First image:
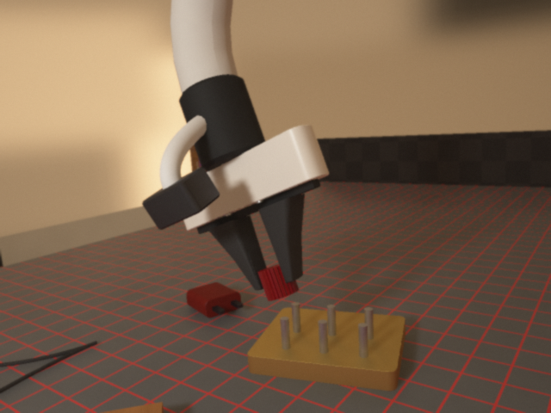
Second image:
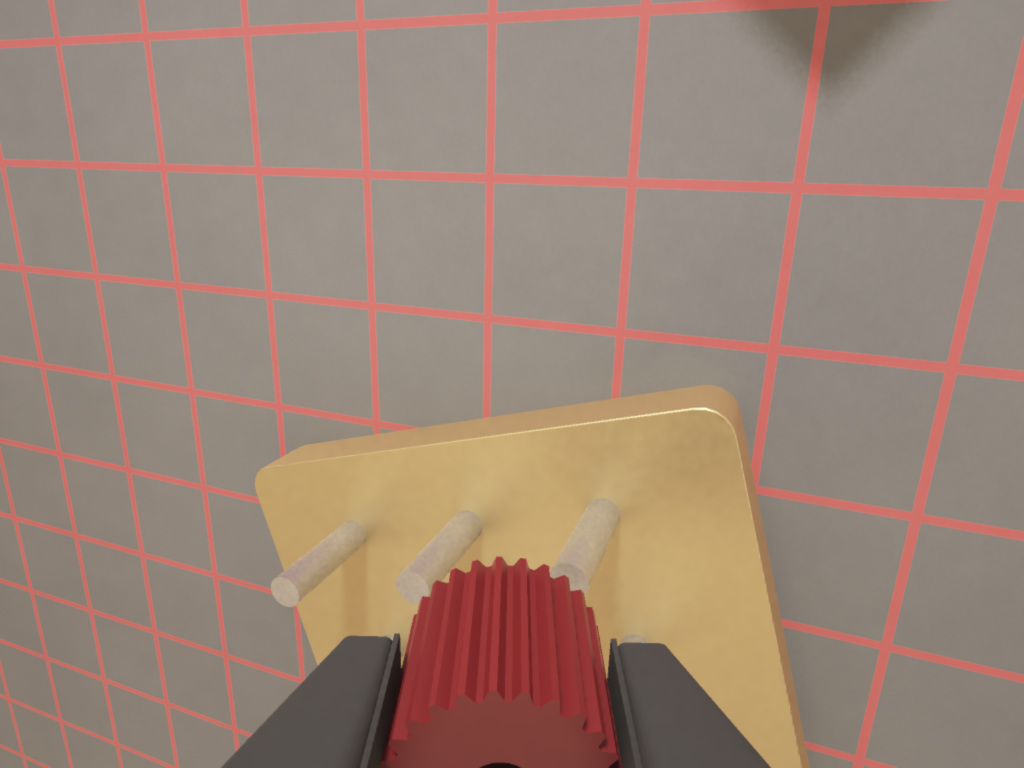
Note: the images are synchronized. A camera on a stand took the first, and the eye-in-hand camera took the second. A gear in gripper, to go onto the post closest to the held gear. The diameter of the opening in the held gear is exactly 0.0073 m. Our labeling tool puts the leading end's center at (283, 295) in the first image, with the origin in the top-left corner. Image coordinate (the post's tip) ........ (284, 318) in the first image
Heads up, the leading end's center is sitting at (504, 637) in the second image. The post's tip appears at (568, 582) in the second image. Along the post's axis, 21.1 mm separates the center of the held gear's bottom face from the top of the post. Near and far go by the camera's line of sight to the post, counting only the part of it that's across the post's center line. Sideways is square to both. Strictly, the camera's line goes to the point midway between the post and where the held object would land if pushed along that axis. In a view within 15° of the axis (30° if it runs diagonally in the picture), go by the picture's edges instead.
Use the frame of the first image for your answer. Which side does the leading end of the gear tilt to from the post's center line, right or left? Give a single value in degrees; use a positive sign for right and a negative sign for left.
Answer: 16
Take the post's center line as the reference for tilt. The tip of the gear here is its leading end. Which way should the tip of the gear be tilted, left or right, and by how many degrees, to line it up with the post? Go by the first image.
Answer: Left, 16 degrees
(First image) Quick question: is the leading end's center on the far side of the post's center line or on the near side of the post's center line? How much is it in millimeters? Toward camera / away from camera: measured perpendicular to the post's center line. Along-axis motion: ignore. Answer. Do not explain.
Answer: near side, 4.8 mm
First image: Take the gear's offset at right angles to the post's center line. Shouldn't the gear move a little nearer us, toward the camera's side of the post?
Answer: No
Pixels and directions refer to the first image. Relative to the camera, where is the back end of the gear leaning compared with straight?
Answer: Away from the camera
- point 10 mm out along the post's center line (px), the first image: (283, 306)
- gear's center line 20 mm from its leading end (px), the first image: (274, 270)
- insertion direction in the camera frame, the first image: [0.06, 0.98, 0.19]
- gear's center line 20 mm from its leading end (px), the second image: (501, 762)
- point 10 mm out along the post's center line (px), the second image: (549, 617)
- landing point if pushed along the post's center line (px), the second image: (551, 558)
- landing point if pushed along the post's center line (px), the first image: (285, 320)
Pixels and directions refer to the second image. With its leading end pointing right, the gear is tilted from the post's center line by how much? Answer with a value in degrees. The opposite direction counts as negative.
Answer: -19
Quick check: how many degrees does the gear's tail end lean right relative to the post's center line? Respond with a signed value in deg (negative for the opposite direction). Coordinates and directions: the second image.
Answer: 19
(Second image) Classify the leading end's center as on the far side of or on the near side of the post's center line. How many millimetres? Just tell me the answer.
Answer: near side, 2.2 mm
